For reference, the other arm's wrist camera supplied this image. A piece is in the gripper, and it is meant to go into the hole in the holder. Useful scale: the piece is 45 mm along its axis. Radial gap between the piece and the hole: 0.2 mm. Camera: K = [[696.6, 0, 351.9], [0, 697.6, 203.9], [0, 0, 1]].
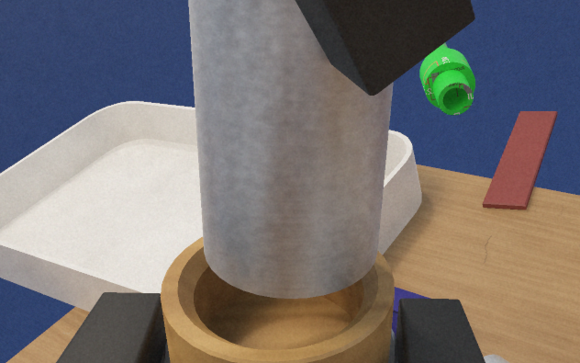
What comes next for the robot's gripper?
Shift the piece 1.8 mm left and 0.7 mm closer to the camera. Then slide it straight in.
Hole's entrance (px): (279, 279)
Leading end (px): (291, 244)
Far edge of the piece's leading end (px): (289, 200)
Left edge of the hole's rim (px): (192, 282)
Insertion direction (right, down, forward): [-0.03, 0.84, 0.54]
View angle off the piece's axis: 56°
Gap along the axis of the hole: 5.4 mm
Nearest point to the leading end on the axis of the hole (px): (278, 248)
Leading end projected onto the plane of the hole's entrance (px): (292, 275)
